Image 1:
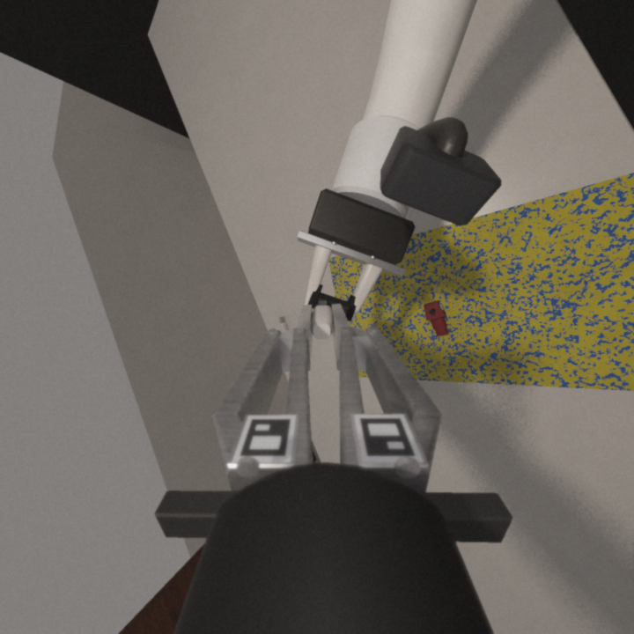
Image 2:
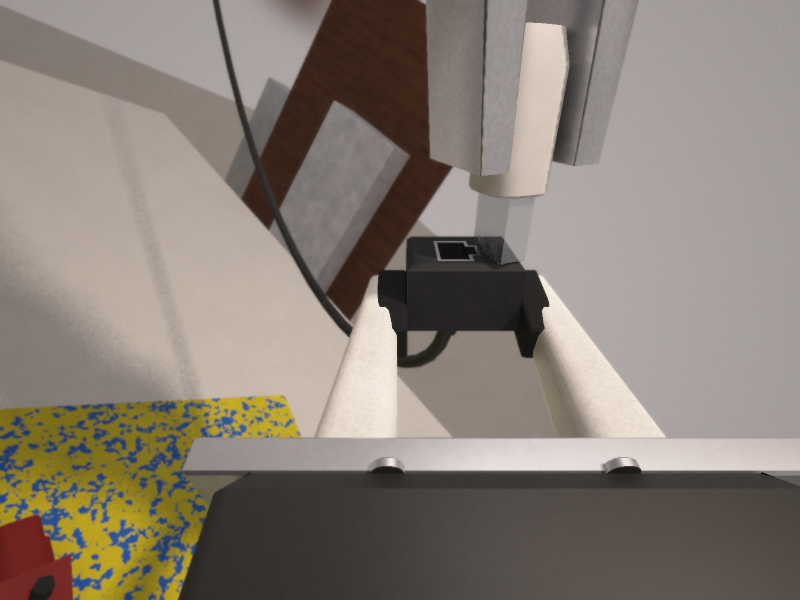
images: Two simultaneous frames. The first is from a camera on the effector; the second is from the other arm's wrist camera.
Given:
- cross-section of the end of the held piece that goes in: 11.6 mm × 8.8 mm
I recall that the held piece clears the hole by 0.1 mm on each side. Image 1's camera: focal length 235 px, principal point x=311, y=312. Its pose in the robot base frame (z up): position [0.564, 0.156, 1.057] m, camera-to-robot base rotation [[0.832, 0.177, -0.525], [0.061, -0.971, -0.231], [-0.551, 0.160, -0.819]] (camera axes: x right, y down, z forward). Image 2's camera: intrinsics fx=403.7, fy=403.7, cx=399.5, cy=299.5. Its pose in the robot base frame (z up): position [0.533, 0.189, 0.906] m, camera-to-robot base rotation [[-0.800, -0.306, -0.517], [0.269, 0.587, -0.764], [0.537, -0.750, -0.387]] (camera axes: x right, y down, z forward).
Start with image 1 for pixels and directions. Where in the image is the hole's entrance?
x=333, y=314

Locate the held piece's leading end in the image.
x=323, y=307

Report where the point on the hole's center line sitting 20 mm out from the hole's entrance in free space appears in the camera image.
x=334, y=324

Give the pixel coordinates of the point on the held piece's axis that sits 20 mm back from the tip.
x=322, y=316

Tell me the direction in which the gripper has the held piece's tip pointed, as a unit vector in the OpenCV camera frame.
[0.07, -0.39, 0.92]

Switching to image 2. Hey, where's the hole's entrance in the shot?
x=452, y=250

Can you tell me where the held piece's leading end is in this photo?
x=497, y=254

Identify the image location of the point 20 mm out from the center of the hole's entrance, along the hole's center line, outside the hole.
x=458, y=166

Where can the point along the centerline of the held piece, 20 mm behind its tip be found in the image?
x=509, y=167

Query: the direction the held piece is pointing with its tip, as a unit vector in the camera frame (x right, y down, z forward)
[-0.02, 0.89, 0.46]

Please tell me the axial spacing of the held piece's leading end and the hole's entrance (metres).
0.000

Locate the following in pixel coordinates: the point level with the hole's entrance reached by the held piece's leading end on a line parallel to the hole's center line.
x=497, y=255

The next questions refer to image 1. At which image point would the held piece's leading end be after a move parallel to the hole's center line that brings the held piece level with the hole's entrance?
x=323, y=306

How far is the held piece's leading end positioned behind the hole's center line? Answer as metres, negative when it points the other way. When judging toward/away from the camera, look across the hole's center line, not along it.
-0.007

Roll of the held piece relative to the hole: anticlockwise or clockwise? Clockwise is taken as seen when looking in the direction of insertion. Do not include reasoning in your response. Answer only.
anticlockwise

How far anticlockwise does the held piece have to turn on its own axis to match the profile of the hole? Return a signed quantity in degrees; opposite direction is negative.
-23

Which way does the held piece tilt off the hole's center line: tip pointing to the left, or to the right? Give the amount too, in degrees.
1° right

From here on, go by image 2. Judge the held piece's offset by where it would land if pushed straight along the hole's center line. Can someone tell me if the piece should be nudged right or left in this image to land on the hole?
It should be nudged left.

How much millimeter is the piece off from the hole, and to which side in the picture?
11 mm to the right
